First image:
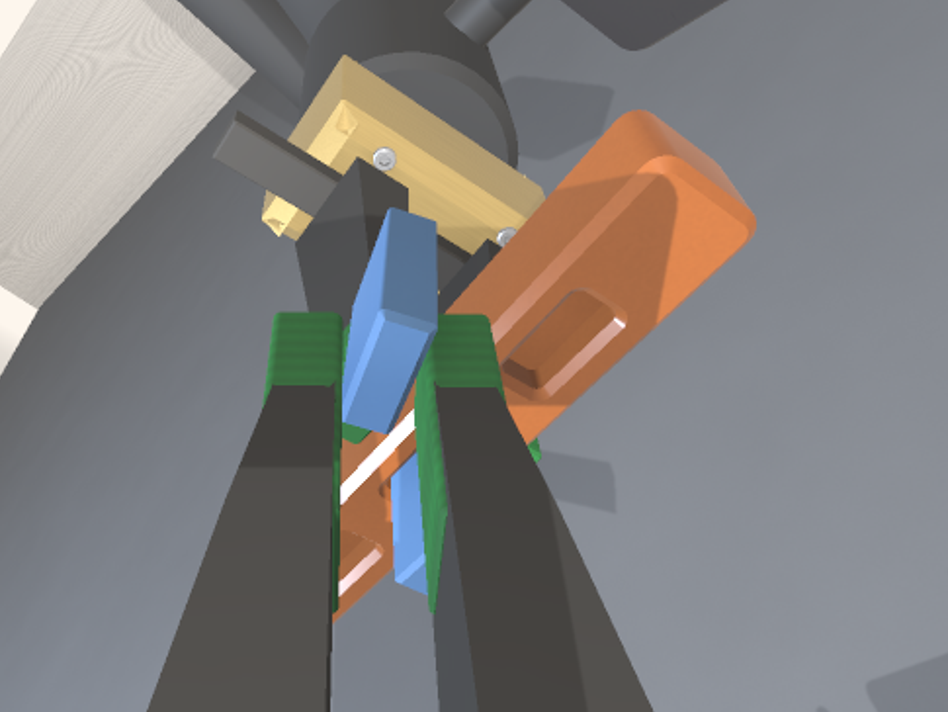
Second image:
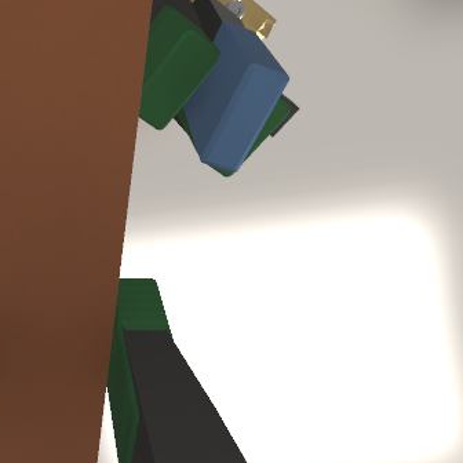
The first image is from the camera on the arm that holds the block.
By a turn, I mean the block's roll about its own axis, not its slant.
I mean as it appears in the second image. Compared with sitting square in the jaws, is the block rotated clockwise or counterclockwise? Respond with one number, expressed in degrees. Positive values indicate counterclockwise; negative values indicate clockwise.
16
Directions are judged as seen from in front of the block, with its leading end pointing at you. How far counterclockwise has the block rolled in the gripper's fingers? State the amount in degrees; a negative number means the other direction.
16
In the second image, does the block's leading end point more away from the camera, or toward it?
Toward
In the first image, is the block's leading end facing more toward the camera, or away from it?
Away
